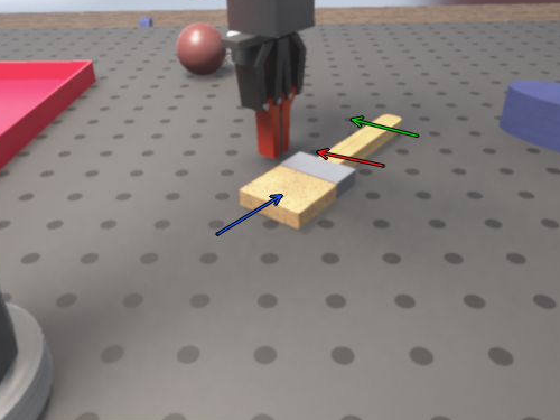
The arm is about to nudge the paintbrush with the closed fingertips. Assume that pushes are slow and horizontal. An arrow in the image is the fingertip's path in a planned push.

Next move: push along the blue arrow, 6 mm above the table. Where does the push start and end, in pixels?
From [217, 234] to [280, 195]

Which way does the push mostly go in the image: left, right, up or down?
right

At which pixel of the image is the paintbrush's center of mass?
[327, 167]

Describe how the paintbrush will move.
It slides along with almost no turn.
